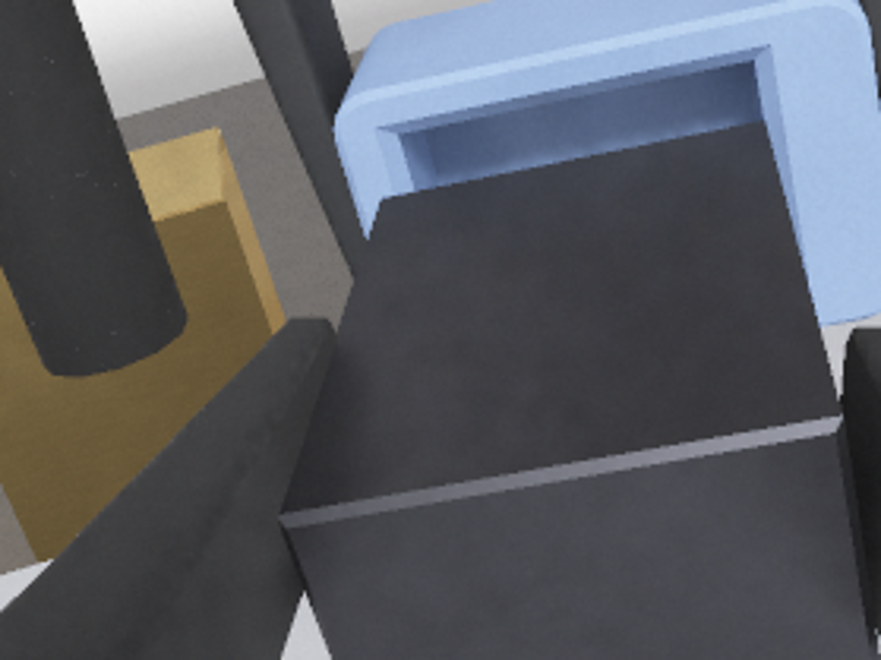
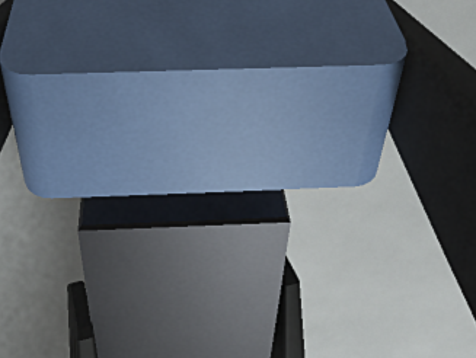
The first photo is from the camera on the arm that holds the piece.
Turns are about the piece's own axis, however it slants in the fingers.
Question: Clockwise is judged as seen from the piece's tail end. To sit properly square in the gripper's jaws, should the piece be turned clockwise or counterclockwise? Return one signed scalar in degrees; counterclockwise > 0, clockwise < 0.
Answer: -13
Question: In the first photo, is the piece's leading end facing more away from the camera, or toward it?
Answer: Away
